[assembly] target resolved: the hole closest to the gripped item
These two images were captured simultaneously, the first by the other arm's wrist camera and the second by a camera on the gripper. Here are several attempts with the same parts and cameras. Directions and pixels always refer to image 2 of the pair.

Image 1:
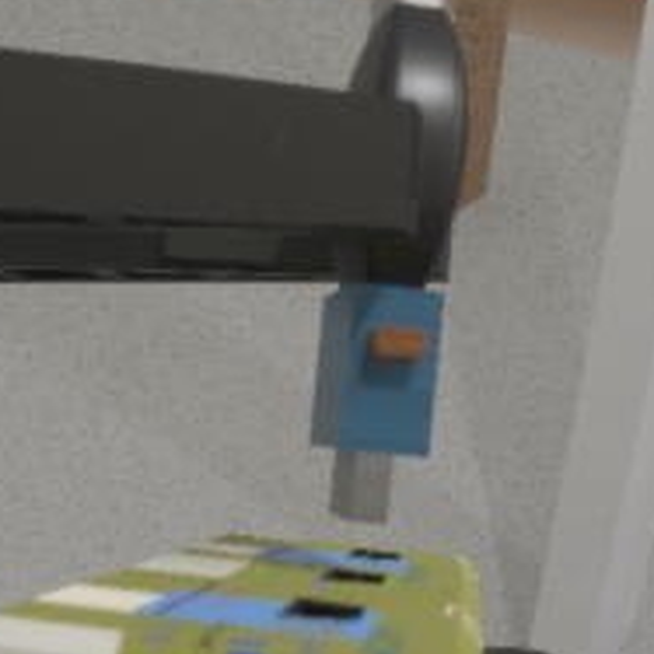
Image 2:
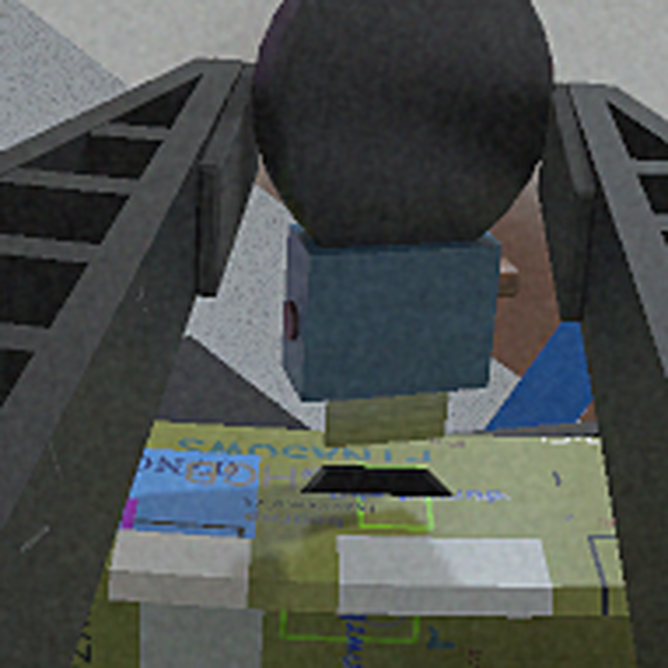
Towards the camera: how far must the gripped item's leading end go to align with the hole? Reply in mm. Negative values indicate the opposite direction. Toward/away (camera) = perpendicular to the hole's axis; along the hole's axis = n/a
0

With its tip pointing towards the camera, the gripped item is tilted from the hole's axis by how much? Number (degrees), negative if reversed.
0

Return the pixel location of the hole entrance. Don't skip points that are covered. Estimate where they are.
(376, 480)

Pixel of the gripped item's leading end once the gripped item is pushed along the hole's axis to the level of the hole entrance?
(375, 482)

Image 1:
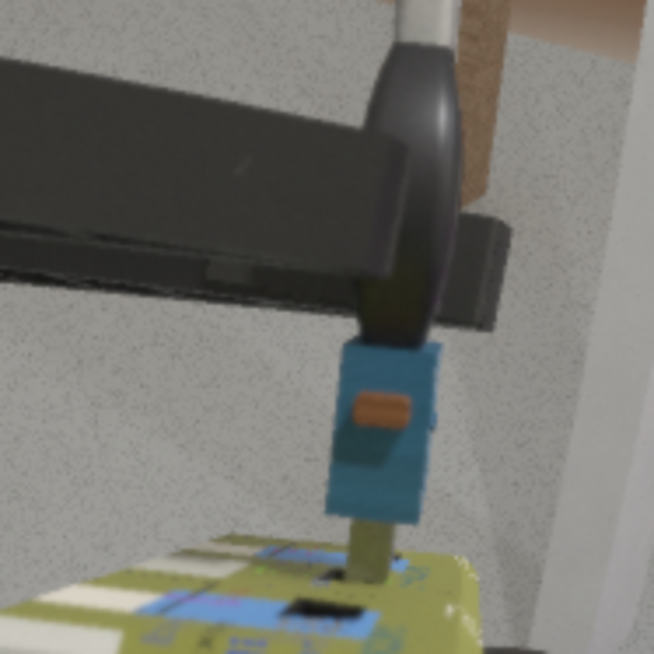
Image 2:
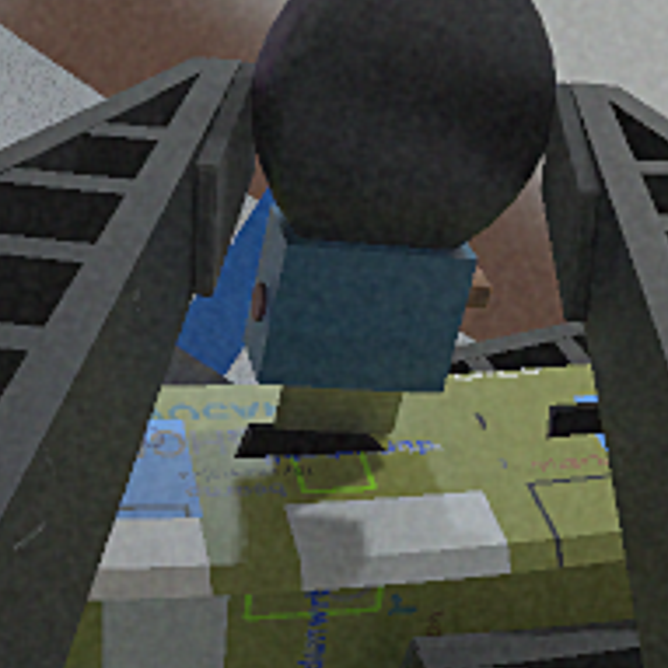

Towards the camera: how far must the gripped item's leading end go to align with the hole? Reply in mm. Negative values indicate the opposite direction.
2

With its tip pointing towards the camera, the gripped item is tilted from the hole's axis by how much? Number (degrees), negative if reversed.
3

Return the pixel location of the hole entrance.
(305, 438)

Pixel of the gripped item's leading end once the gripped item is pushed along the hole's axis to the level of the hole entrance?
(328, 428)

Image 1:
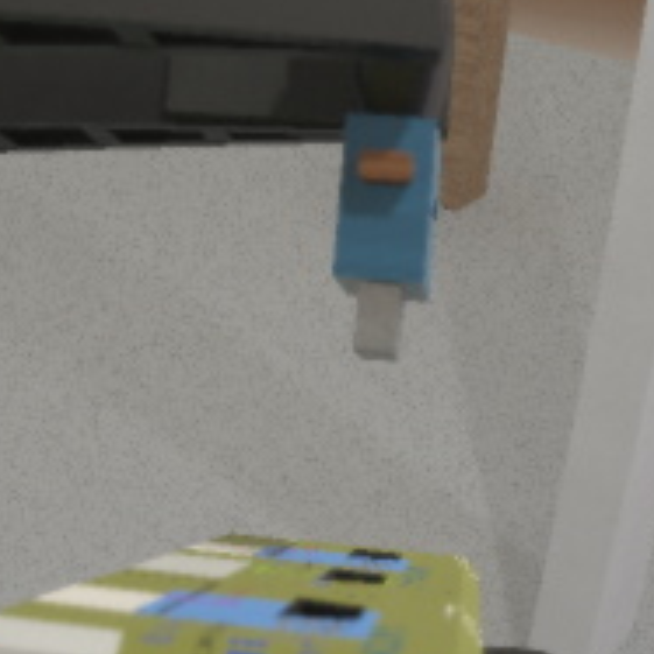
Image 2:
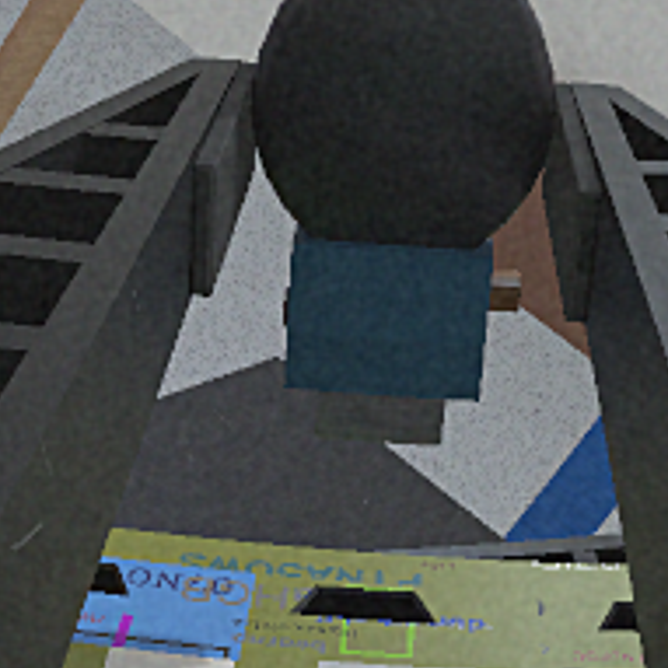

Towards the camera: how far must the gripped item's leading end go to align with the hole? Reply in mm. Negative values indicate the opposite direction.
0

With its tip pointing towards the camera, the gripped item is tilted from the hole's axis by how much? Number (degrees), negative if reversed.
0

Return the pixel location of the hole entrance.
(364, 603)

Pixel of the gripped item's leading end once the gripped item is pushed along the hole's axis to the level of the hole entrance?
(364, 603)

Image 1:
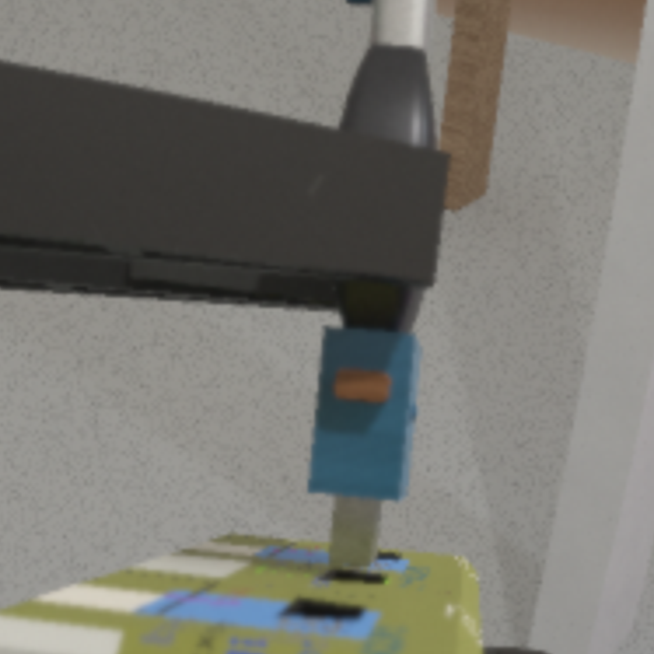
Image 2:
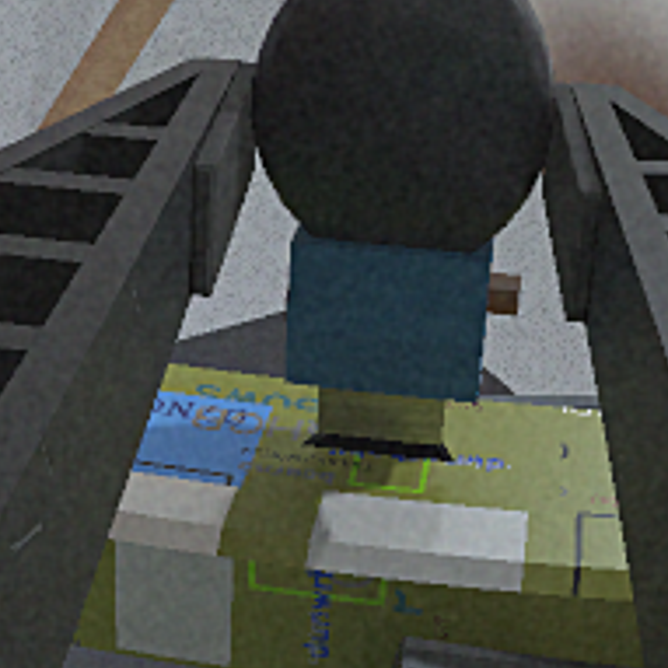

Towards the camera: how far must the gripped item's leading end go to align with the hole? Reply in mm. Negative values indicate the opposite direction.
0

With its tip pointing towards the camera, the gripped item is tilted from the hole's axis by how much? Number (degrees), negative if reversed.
0

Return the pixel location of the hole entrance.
(380, 439)

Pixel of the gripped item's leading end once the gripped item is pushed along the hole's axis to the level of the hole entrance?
(380, 441)

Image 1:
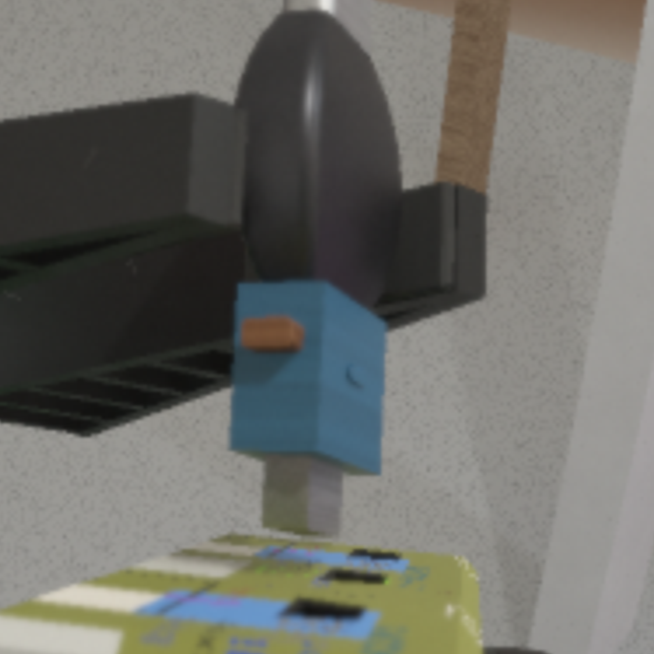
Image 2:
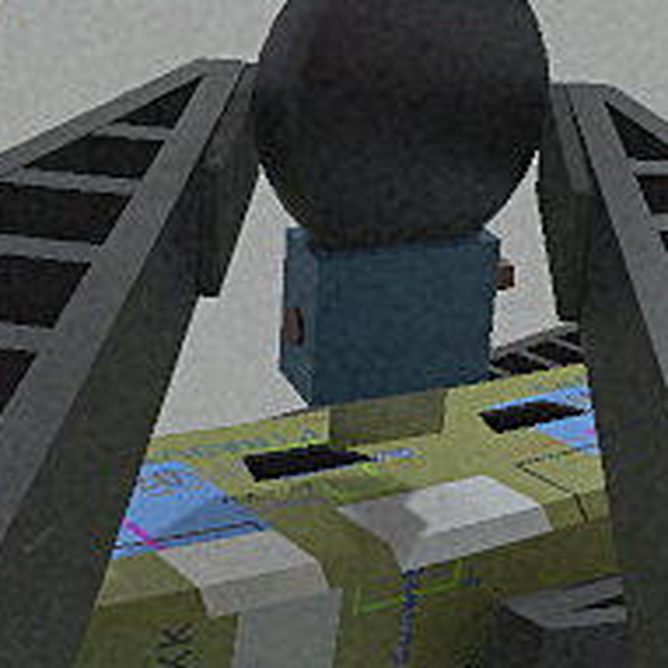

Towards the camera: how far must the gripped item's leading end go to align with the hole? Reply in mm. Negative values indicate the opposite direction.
0

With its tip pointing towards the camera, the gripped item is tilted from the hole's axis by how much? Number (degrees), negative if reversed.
-7

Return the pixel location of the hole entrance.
(301, 460)

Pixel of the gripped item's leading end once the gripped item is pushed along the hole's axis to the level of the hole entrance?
(373, 469)
